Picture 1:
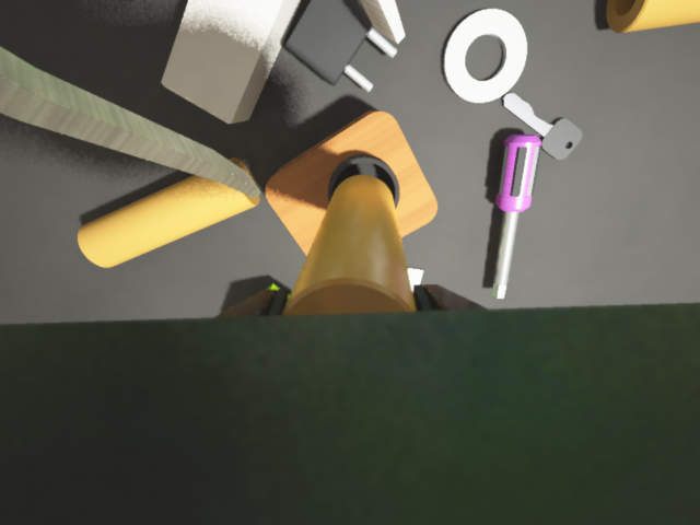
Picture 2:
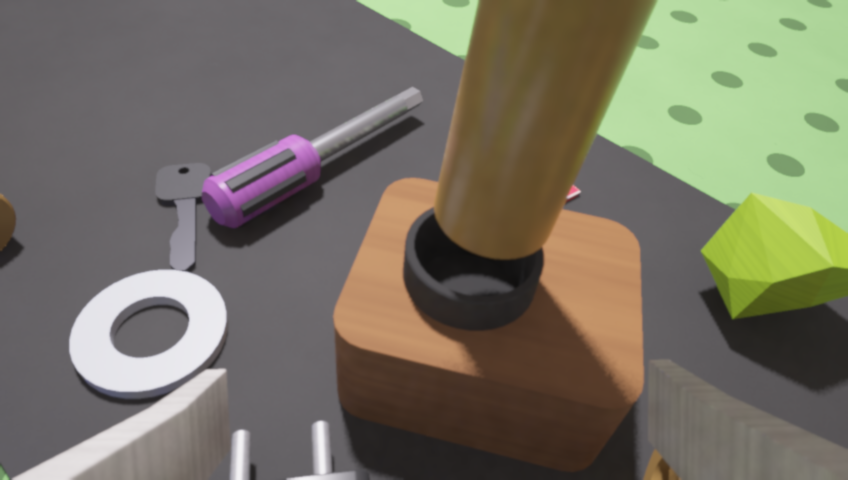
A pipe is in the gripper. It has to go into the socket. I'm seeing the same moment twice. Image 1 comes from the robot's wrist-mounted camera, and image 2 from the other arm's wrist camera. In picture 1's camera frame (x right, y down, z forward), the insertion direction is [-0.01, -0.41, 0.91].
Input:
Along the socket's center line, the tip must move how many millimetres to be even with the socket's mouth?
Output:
11.4 mm
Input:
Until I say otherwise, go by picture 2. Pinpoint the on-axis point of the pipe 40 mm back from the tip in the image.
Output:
(543, 61)
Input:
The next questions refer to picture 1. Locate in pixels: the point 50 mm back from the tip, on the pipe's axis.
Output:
(358, 248)
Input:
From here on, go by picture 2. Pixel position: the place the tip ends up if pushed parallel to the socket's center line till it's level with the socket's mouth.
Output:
(485, 244)
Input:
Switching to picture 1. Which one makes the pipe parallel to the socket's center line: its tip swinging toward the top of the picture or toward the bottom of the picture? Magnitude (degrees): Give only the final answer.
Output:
0 deg
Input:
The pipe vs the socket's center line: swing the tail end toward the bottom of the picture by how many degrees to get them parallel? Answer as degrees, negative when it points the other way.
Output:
0
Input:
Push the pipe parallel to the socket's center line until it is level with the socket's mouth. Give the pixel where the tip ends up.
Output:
(361, 200)
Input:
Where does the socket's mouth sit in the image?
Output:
(363, 194)
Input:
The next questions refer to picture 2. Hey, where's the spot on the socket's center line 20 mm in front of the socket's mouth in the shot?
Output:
(488, 185)
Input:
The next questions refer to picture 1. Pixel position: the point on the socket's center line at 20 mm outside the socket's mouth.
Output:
(366, 205)
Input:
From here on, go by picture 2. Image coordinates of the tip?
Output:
(493, 211)
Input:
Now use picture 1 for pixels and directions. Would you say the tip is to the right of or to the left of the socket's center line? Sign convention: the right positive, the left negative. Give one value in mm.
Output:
-1.2
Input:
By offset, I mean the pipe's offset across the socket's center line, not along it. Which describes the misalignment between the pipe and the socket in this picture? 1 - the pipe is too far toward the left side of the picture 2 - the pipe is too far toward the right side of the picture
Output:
1
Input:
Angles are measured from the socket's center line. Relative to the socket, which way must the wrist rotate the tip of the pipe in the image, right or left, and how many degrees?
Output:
Left, 4 degrees
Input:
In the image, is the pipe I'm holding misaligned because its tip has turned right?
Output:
Yes
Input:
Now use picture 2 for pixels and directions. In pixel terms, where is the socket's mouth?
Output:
(475, 247)
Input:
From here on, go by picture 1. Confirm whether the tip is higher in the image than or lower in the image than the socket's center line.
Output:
Lower
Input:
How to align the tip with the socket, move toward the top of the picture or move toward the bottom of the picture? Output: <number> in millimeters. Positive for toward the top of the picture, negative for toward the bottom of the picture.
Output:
2.5
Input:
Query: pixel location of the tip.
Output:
(362, 206)
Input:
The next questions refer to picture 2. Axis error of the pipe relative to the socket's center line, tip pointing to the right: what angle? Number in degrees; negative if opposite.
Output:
-4
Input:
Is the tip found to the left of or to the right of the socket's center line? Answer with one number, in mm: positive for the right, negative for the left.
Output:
2.4
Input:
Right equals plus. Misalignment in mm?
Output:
2.4 mm
